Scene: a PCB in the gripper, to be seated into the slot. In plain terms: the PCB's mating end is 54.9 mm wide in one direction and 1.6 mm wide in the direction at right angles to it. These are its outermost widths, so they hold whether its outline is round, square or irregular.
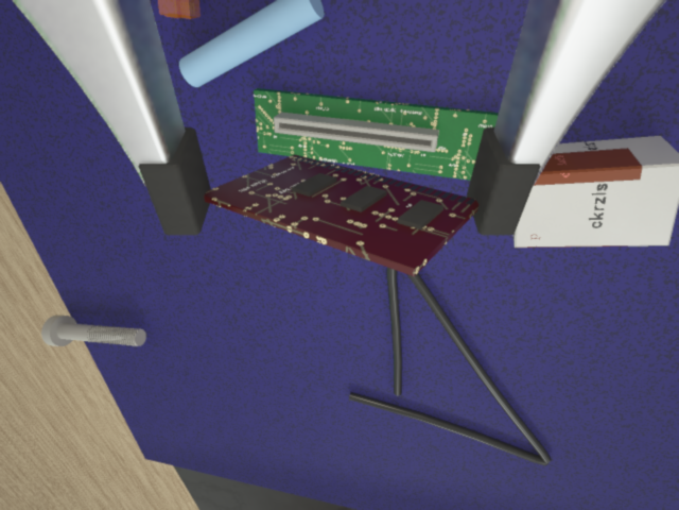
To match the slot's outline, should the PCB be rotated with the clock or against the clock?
with
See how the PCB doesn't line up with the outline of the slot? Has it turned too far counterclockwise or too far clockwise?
counterclockwise
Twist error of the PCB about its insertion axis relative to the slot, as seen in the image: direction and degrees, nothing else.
counterclockwise 2°
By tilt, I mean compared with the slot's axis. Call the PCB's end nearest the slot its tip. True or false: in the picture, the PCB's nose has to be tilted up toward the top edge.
True
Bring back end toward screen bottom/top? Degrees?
Toward screen bottom, 2°
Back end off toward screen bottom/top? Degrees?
Toward screen top, 2°
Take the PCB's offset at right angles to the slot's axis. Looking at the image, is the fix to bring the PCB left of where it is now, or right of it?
The fix is to bring it left.
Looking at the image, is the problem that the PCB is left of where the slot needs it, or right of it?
It's right of it.
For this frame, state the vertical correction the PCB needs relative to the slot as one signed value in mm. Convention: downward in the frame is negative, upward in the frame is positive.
-4 mm
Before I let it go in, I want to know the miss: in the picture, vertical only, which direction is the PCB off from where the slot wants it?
Up
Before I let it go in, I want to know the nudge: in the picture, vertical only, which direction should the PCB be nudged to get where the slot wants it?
Down
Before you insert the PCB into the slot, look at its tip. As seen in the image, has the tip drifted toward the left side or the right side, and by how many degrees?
The right side, 19 degrees
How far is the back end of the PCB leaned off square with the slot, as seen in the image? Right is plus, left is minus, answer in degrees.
-19°
